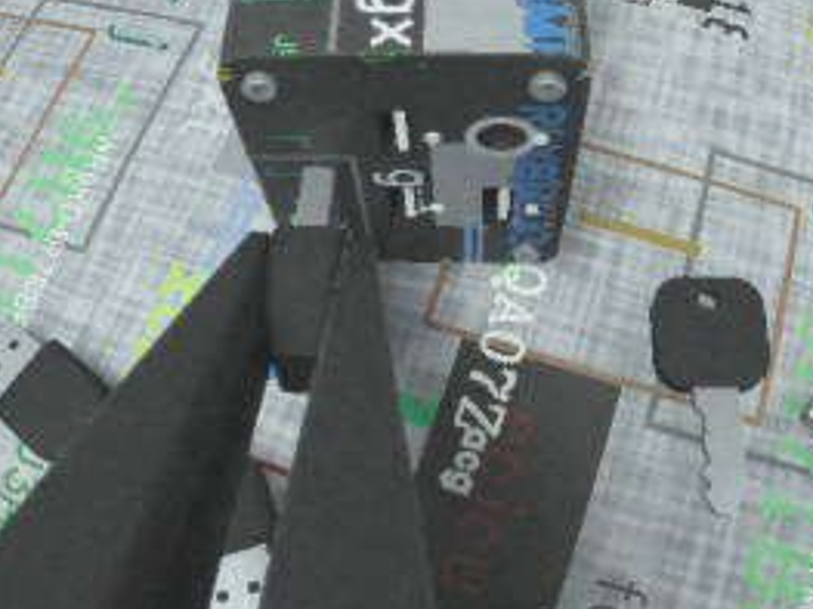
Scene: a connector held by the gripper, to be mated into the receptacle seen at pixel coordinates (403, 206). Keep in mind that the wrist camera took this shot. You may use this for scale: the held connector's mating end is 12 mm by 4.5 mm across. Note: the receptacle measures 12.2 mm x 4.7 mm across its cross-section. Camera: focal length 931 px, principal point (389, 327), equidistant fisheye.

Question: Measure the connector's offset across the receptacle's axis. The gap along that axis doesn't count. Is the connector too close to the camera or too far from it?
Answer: Too close

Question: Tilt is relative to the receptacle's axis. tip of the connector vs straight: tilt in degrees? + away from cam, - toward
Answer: +9°

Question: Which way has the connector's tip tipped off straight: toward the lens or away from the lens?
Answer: Away from the lens, by 9°.

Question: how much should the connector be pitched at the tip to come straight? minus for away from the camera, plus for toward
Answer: +9°

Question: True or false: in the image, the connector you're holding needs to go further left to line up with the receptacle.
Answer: False

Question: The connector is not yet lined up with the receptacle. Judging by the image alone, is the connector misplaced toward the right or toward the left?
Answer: Toward the left
